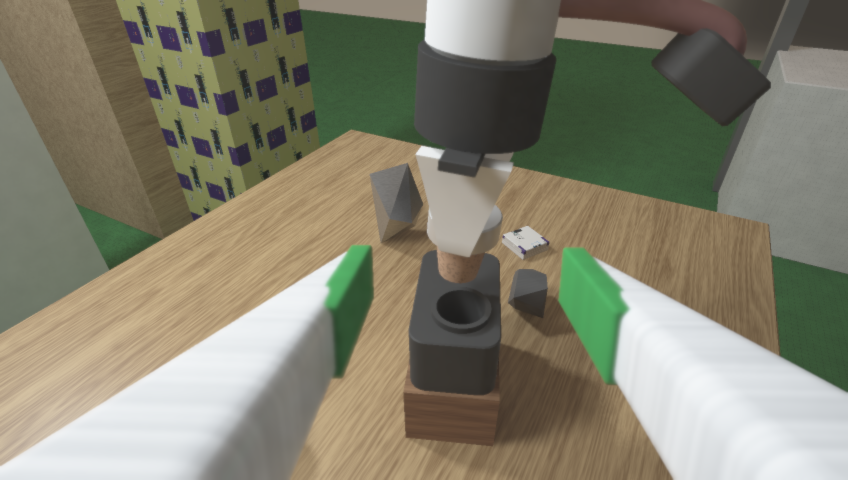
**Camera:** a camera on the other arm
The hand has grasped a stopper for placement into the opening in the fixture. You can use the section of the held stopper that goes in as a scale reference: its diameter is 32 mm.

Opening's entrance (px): (461, 306)
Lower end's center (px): (458, 270)
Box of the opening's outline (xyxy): [436, 290, 485, 324]
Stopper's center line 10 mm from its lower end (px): (459, 258)
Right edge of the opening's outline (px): (486, 308)
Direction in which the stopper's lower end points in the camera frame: [-0.07, 0.81, 0.58]
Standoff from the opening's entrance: 18 mm
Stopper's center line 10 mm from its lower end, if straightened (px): (458, 258)
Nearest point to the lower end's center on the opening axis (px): (462, 285)
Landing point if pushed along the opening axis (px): (457, 291)
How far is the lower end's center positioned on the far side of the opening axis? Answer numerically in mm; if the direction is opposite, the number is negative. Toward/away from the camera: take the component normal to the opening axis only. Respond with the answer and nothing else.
+14
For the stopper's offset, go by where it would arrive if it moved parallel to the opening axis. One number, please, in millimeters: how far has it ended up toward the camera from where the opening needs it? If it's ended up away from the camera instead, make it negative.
-14 mm
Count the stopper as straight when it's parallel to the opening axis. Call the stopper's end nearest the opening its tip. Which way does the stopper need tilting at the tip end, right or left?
Right
